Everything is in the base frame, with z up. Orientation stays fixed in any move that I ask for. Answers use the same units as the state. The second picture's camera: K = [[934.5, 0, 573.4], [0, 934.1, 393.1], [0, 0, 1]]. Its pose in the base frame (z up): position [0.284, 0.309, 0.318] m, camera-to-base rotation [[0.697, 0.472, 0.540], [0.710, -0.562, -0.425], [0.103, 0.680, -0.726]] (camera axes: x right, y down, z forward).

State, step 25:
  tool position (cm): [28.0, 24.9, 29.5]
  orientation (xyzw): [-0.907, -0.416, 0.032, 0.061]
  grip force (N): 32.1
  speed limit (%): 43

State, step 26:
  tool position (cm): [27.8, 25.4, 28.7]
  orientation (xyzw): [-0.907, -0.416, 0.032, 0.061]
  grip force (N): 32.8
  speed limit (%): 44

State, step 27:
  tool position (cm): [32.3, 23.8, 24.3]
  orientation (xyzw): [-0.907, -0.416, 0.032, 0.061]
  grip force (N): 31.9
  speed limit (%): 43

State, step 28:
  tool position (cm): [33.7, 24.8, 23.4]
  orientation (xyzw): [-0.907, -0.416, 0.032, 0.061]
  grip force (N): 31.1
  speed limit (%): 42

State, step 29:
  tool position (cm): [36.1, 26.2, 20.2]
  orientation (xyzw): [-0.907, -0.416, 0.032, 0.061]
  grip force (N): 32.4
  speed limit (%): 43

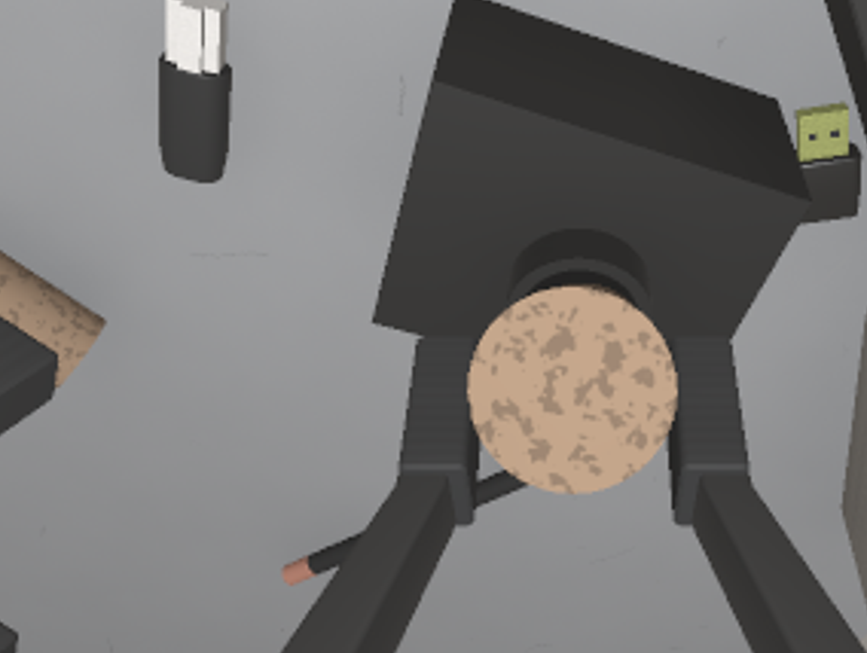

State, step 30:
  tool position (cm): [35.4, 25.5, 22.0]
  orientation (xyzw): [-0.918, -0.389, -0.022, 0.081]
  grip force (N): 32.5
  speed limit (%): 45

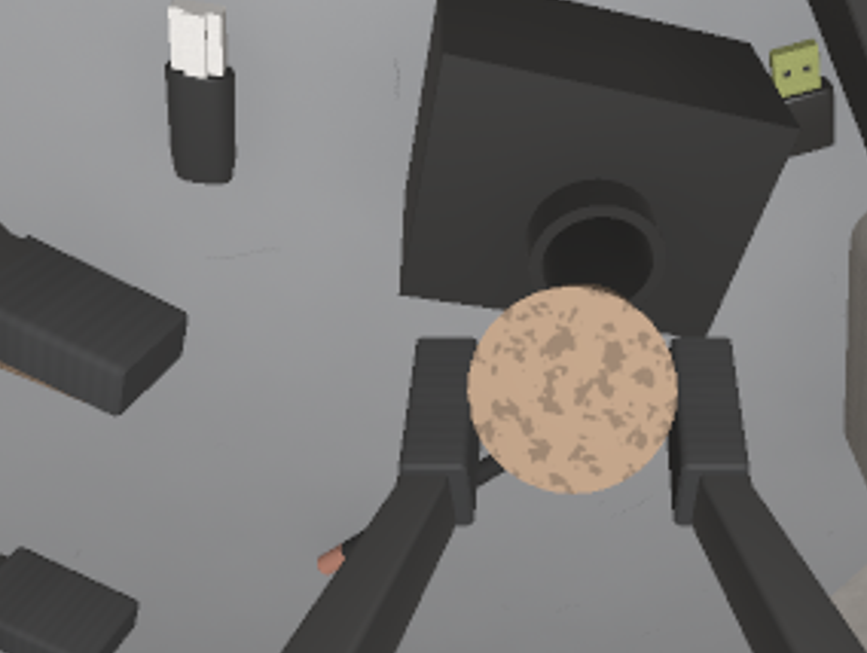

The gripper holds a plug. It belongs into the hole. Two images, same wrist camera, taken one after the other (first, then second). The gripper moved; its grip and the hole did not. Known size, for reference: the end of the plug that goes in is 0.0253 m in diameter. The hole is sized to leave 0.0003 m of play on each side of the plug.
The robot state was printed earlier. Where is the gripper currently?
[35.4, 25.5, 22.0]
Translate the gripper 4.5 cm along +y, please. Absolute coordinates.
[35.4, 30.0, 22.0]
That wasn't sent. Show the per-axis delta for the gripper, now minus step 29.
[-0.7, -0.7, 1.8]
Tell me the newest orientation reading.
[-0.918, -0.389, -0.022, 0.081]
